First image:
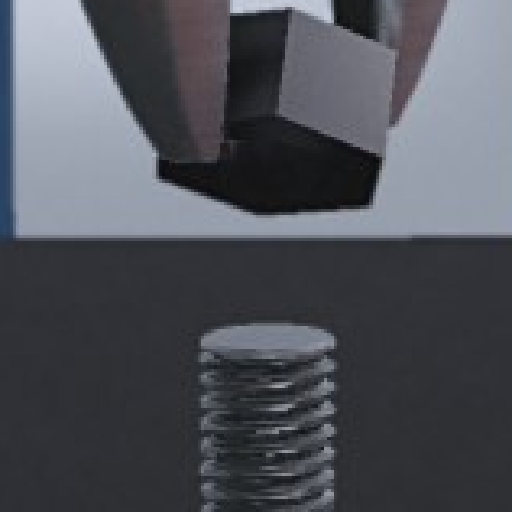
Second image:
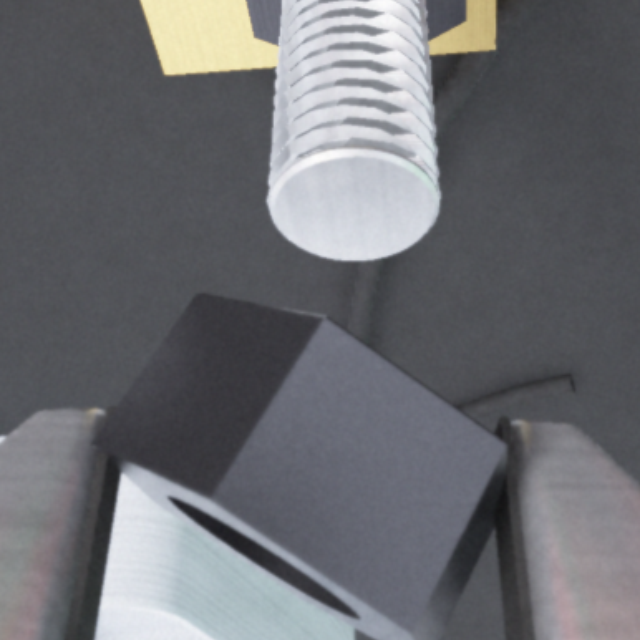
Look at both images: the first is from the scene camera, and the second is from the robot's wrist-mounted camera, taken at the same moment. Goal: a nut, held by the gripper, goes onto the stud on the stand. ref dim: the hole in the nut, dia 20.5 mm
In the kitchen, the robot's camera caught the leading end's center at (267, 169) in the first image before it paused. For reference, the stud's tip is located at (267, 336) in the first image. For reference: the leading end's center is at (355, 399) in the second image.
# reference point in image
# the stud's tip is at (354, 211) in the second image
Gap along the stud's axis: 24.0 mm

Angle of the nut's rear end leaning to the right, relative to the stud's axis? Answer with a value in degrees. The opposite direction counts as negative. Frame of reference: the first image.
7

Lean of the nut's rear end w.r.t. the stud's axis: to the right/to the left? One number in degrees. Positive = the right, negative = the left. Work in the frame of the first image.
7

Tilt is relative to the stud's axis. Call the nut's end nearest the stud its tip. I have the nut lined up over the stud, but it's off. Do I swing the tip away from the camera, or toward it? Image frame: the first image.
Away from the camera.
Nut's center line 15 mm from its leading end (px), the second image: (273, 538)
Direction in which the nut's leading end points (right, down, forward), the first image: [-0.09, 0.87, -0.48]
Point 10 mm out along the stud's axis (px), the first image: (267, 267)
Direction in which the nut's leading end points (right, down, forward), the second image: [0.50, -0.77, 0.39]
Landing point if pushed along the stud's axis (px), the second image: (354, 211)

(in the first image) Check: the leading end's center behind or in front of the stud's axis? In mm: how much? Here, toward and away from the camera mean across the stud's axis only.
0.0 mm
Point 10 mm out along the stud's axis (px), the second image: (354, 283)
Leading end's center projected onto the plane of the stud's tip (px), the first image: (267, 336)
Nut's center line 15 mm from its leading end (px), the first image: (280, 75)

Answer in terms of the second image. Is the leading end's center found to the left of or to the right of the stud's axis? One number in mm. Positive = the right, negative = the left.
0.0
